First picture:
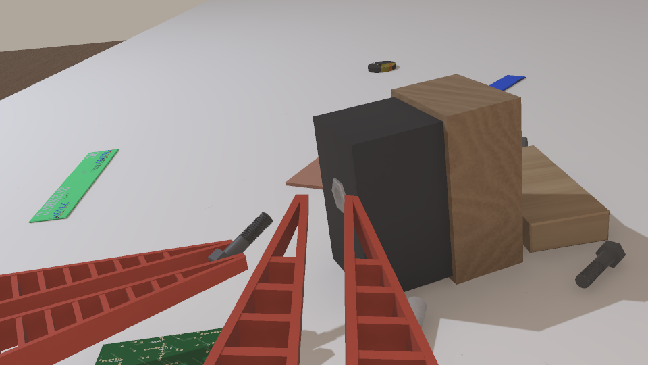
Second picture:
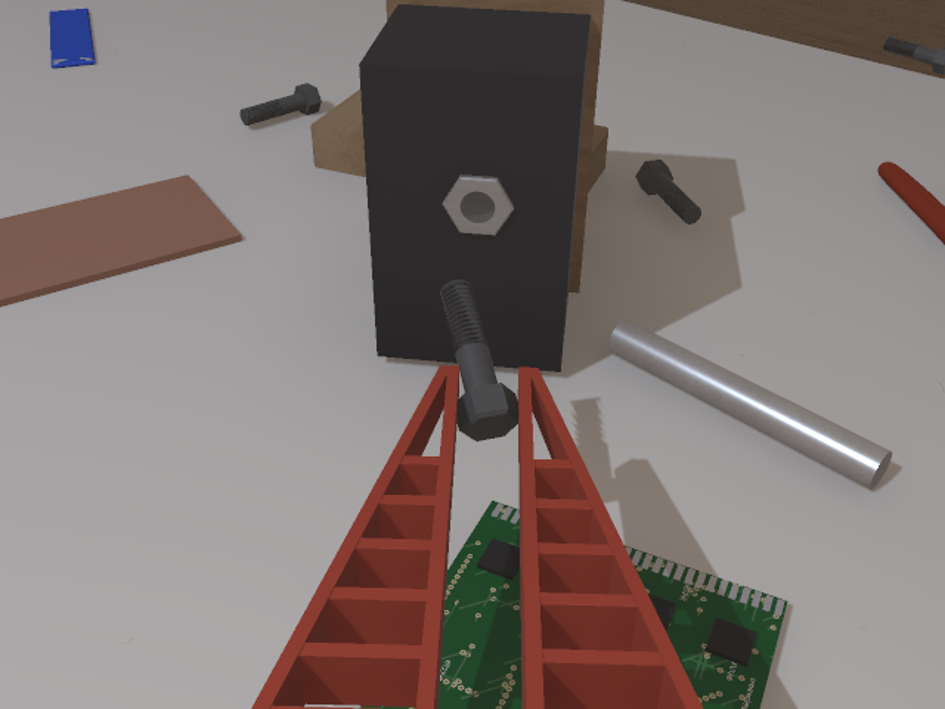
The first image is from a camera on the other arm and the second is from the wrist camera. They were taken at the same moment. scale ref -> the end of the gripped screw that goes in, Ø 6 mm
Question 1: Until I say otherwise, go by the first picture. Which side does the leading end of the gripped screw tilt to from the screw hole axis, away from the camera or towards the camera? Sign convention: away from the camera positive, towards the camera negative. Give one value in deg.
10

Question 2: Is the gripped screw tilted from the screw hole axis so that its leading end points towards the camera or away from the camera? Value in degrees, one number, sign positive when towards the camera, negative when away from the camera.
-10

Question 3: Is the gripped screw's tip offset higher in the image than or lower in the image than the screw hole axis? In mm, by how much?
Lower, 0.5 mm

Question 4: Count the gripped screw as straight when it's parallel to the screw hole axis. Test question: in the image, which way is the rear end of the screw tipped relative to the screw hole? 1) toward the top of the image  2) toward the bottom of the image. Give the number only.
2
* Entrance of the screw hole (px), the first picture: (337, 196)
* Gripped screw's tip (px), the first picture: (267, 217)
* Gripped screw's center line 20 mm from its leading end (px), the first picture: (232, 252)
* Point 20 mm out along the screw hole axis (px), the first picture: (292, 209)
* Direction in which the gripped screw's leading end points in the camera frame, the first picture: [0.64, -0.66, 0.39]
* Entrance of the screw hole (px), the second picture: (477, 207)
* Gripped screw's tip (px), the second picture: (455, 289)
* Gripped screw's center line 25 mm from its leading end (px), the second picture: (486, 408)
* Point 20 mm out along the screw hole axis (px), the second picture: (463, 257)
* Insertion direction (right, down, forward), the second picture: [0.12, -0.58, 0.80]
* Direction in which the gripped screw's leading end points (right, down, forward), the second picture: [-0.22, -0.83, 0.51]
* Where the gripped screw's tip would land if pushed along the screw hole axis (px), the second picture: (477, 209)
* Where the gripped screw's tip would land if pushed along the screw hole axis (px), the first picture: (337, 197)

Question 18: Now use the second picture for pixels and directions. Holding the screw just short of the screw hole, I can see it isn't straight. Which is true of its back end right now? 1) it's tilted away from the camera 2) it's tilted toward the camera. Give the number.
1

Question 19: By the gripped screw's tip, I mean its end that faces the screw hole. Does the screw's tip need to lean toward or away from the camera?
It needs to lean away from the camera.
